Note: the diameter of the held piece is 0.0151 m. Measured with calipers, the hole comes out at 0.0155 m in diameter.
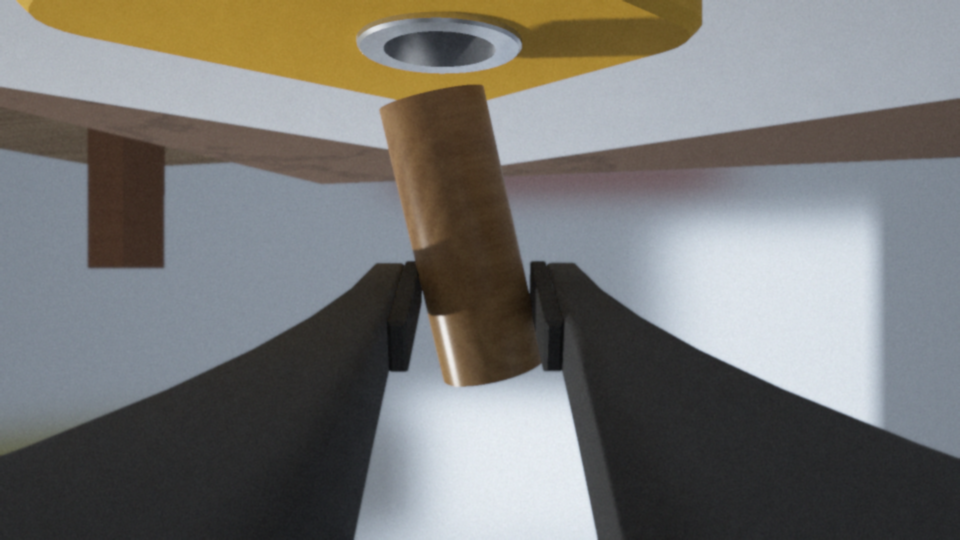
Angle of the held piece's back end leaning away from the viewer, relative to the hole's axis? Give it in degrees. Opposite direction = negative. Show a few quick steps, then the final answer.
If it were straight, the held piece would be seen about 76° from end-on
It's seen about 82° from end-on
Its back end leans 82 - 76 = 6° away from the viewer, so its tip points toward the viewer
So: 6
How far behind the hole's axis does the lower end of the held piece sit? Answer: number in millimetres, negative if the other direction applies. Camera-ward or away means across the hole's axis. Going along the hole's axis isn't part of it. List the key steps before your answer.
Tip at (431, 98), hole at (439, 50)
Gap along the axis ≈ 6.3 mm
Pushed straight in, it lands at (431, 53)
Its miss has a component of 3.5 px away from the viewer
Scale that way ≈ 2.28 px/mm
Offset = 3.5 / 2.28 = 1.5 mm
So: 1.5
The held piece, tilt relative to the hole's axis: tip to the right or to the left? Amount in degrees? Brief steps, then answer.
Tip at (431, 98)
30 mm back along its center line: (478, 304)
If it were straight, that would be at (431, 312)
The difference has a component of 47.8 px to the right
At about 7.01 px/mm, that's 47.8 / 7.01 = 6.8 mm
Its back end leans asin(6.8 / 30) = 13° that way, so its tip points to the left
So: left, 13 degrees
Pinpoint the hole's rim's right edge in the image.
(495, 51)
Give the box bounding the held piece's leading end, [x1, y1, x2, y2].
[379, 84, 483, 111]
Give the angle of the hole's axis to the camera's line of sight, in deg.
72 degrees
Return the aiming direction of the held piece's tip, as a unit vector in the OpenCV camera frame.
[-0.22, -0.97, -0.12]
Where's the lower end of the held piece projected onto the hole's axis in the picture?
(439, 96)
